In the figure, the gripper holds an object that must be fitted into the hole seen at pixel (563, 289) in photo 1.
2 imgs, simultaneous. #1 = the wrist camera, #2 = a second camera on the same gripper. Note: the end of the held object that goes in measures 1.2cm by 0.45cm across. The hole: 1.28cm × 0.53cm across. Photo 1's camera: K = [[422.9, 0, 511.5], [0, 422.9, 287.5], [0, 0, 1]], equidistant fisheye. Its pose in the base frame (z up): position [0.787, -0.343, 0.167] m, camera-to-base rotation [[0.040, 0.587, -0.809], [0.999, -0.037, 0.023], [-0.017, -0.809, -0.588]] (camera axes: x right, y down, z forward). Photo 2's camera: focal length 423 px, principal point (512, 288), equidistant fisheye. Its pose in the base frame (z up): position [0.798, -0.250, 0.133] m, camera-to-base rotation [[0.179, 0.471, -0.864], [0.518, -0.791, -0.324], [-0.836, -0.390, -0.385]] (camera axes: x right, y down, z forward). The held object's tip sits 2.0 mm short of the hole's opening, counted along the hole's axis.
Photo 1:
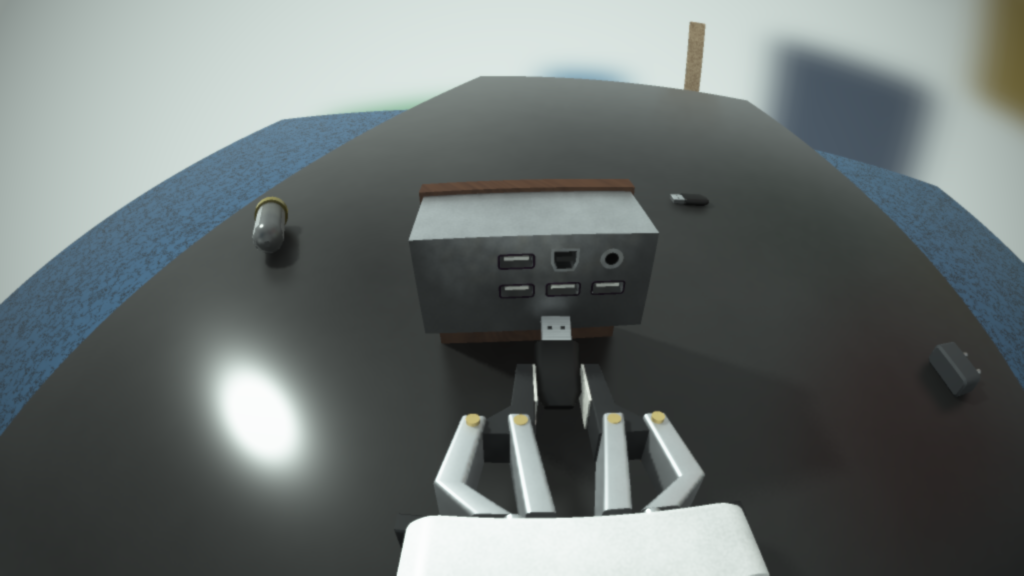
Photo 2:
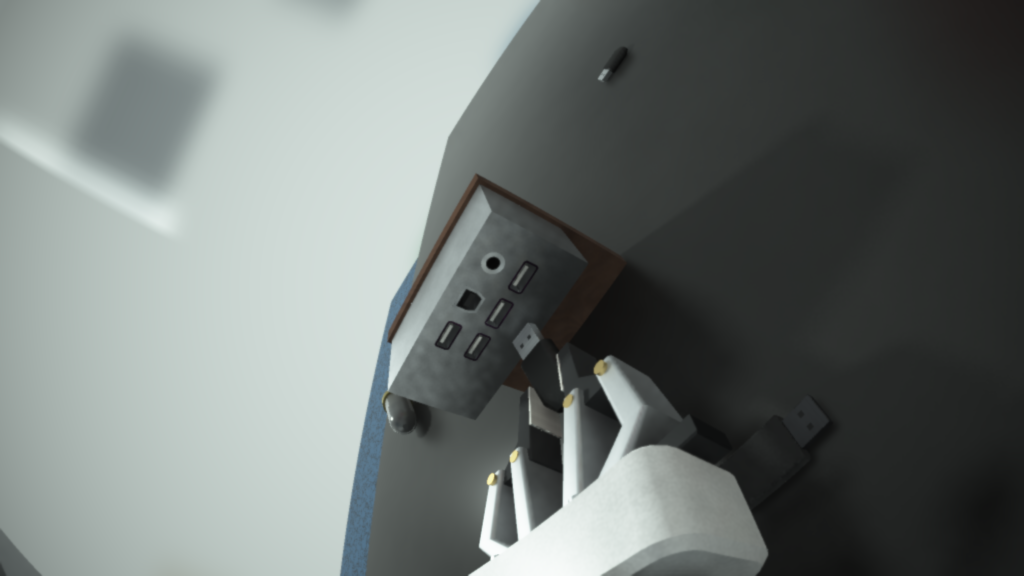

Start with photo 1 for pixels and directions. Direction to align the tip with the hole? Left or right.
right
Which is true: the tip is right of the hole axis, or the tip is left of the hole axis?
left
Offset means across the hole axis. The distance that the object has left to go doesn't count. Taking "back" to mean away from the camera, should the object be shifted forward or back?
forward
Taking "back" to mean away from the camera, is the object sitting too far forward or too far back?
too far back
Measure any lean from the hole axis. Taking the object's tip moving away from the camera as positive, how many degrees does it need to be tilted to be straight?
18°
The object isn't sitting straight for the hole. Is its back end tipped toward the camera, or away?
Away
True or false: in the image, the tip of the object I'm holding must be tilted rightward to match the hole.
False
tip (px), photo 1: (555, 318)
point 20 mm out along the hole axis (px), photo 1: (570, 321)
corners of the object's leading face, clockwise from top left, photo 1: (541, 315), (569, 315), (568, 321), (540, 321)
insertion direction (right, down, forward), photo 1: [-0.04, -0.59, 0.81]
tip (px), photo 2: (523, 333)
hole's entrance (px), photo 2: (499, 313)
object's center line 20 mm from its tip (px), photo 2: (544, 367)
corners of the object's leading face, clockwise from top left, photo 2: (527, 322), (535, 323), (519, 343), (512, 342)
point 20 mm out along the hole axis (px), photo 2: (507, 341)
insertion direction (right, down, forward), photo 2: [-0.18, -0.47, 0.86]
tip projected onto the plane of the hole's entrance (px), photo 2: (522, 330)
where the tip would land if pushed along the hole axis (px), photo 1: (554, 315)
